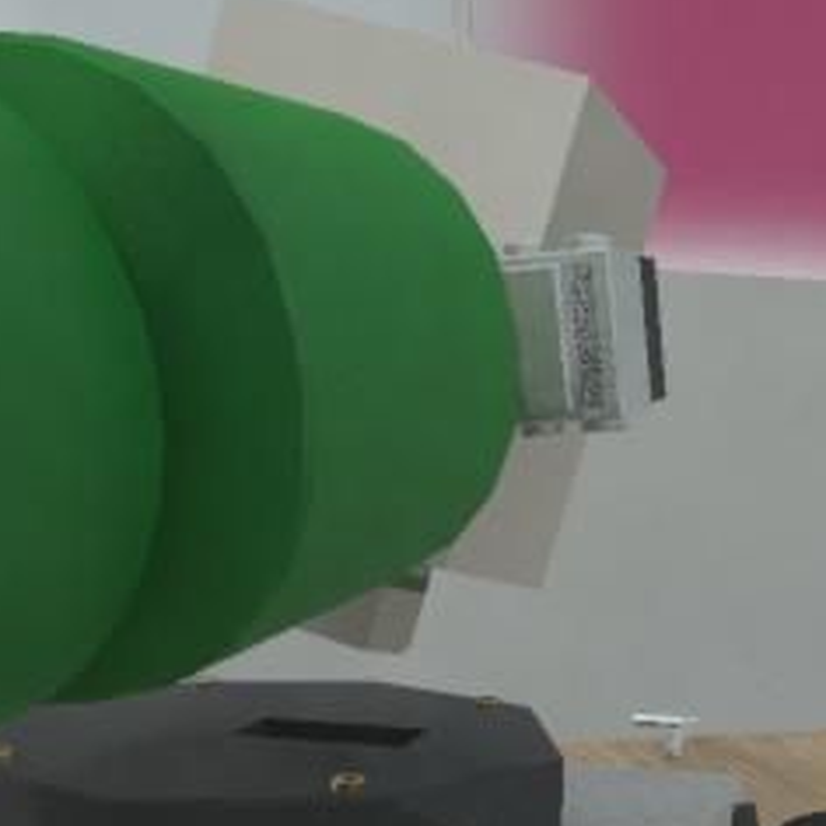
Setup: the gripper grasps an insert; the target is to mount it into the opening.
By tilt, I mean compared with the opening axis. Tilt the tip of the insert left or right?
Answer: Right
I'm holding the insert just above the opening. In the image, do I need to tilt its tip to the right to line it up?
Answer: Yes
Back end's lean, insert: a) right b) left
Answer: a
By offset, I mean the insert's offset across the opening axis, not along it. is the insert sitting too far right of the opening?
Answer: no
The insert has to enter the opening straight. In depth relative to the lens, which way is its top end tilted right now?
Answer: Away from the lens
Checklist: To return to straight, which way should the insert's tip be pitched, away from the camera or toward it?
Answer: The tip should be pitched 2.6° away from the camera.
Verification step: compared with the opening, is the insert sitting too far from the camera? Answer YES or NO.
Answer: NO
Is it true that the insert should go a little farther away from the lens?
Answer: Yes
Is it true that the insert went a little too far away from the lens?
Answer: No
